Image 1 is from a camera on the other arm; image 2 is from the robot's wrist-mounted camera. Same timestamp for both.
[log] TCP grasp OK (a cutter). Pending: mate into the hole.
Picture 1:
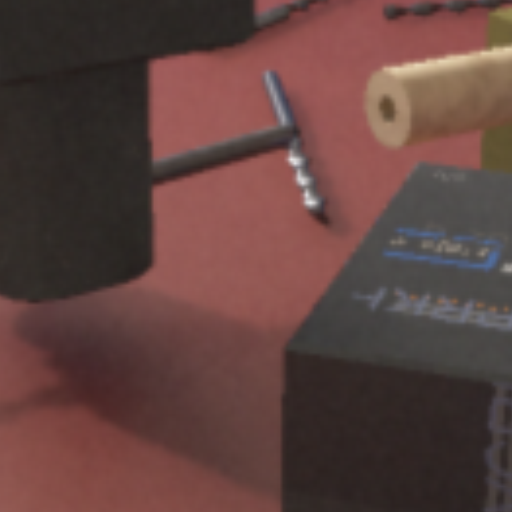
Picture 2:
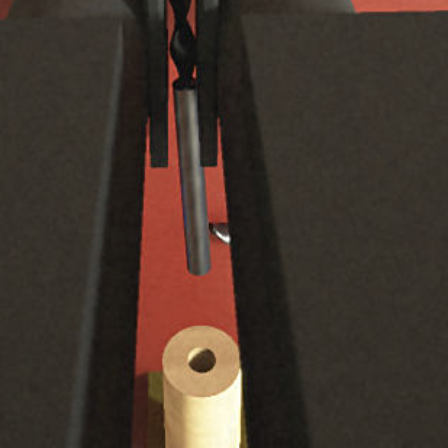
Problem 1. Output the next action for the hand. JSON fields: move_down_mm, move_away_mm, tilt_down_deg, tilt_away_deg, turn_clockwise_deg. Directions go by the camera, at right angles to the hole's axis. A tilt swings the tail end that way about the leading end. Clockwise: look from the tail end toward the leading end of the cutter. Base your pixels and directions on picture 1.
{"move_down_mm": -0.7, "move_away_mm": -0.1, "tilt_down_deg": -4, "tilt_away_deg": 2, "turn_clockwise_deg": 0}
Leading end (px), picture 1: [287, 134]
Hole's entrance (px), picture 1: [387, 109]
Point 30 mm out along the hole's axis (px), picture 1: [185, 150]
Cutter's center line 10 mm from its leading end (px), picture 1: [220, 154]
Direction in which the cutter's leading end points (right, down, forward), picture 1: [0.80, -0.27, 0.53]
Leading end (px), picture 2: [199, 268]
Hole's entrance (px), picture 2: [201, 359]
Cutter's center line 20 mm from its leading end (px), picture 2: [189, 132]
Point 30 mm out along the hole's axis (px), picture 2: [200, 179]
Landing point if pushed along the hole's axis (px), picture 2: [200, 355]
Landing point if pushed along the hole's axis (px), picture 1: [388, 114]

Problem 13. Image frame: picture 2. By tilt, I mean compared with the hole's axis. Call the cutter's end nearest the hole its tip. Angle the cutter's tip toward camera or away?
away
